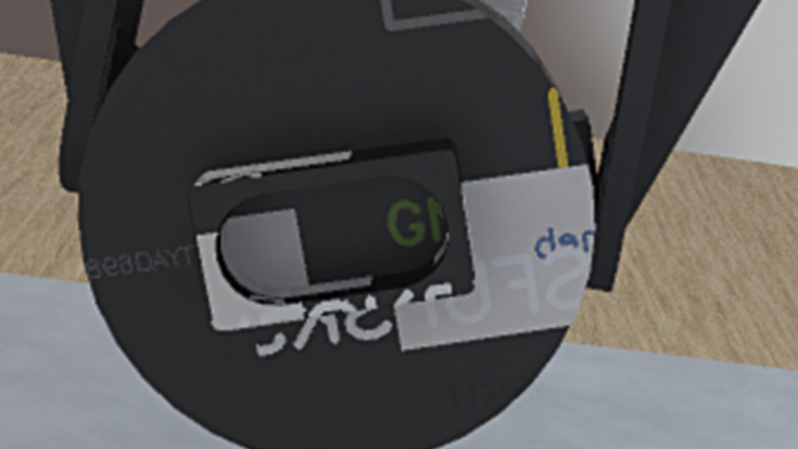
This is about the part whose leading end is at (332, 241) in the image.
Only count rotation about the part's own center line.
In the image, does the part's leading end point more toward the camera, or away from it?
Toward
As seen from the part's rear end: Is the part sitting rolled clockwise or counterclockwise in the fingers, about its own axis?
Clockwise
